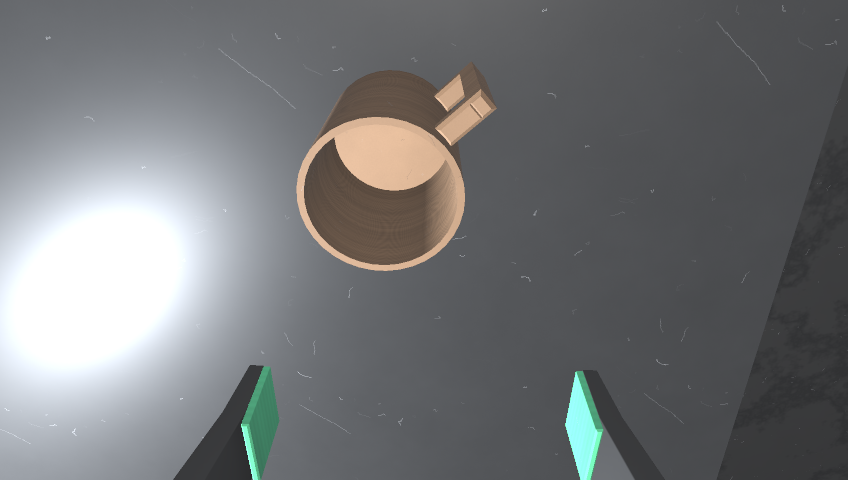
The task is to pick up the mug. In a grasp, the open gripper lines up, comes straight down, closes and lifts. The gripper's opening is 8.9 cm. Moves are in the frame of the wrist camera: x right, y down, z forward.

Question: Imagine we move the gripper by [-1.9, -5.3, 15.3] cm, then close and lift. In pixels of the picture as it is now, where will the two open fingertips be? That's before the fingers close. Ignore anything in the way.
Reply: [314, 229] and [466, 231]

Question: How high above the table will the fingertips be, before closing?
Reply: 5.7 cm

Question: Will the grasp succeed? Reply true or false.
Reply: false

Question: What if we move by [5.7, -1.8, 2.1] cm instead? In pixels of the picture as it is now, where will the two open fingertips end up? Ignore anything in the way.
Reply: [459, 323] and [721, 326]

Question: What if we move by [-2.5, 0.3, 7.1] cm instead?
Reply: [262, 353] and [468, 356]

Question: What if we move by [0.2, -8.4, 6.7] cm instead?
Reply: [322, 151] and [531, 154]

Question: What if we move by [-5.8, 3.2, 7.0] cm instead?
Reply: [186, 422] and [392, 425]

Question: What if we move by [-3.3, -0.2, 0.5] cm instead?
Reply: [174, 382] and [459, 387]

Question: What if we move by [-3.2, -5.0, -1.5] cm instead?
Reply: [143, 228] and [467, 232]

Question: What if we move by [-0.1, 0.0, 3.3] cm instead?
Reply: [298, 367] and [543, 371]
